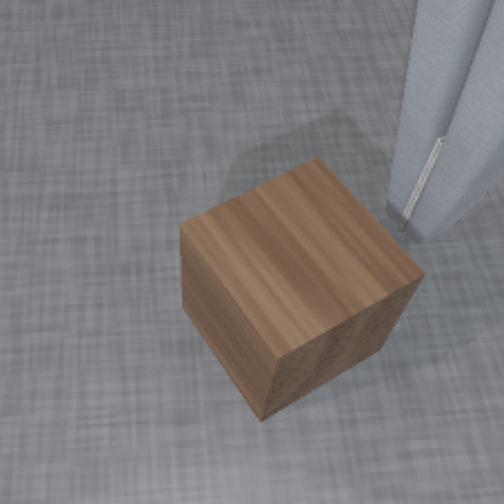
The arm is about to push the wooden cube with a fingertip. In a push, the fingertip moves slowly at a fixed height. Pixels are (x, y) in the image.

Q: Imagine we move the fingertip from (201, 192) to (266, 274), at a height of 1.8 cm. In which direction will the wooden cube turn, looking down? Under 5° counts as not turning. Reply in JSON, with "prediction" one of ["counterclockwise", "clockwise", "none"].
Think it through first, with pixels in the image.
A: In the image, it goes mostly down.
The center of mass is at (288, 292). Projected to the push's height, it's at (286, 300).
The push's line passes through the center of mass.
Pushing down, through the center of mass, slides it with almost no turn.
Answer: {"prediction": "none"}
